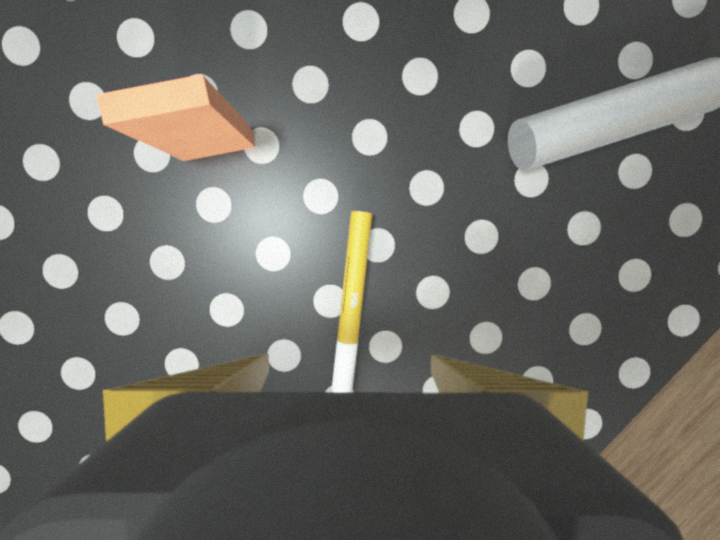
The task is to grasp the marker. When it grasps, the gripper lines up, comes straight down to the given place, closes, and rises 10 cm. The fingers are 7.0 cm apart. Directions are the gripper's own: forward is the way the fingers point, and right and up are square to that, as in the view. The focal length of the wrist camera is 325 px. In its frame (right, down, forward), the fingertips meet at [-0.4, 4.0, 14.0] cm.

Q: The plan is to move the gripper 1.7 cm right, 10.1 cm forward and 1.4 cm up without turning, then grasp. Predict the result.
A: The fingers miss it, and close on air.

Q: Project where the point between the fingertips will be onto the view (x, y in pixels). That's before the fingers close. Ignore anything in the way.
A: [374, 292]
